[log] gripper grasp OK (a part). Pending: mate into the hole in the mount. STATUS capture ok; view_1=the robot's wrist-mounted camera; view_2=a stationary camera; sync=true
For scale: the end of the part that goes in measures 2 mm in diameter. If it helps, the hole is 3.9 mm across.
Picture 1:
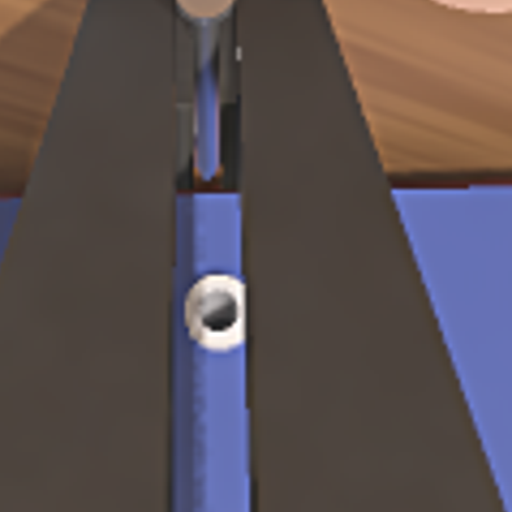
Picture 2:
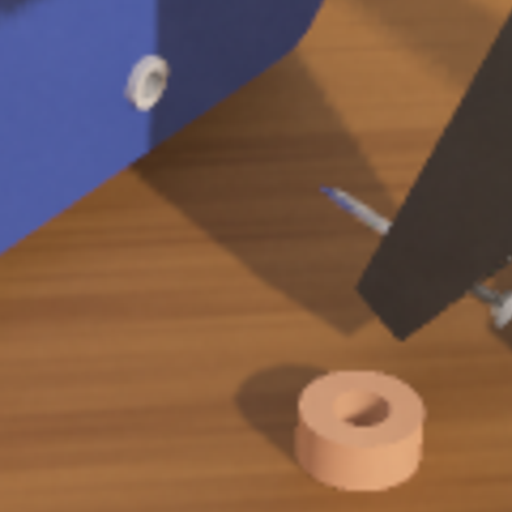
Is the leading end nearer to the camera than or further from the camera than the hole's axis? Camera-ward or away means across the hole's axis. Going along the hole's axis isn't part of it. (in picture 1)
further
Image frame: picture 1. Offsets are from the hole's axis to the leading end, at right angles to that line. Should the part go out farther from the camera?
No
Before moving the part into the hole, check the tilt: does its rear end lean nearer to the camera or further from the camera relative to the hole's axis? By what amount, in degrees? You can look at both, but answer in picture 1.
further, 8 degrees
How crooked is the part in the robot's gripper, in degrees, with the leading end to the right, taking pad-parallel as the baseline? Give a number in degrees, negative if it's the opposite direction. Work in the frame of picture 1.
0
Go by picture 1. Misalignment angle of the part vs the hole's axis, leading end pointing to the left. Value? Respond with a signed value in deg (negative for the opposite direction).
3
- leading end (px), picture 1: (207, 179)
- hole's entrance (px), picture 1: (218, 310)
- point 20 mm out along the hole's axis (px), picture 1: (210, 242)
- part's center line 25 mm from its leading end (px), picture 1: (205, 20)
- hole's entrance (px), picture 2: (151, 84)
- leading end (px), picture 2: (321, 187)
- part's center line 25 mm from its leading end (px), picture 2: (481, 293)
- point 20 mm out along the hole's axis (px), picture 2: (280, 144)
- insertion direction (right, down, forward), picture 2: [-0.81, -0.31, 0.49]
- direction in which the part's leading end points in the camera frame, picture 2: [-0.77, -0.45, 0.45]
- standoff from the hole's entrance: 26.6 mm
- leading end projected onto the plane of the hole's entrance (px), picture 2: (150, 106)
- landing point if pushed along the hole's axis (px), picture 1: (218, 276)
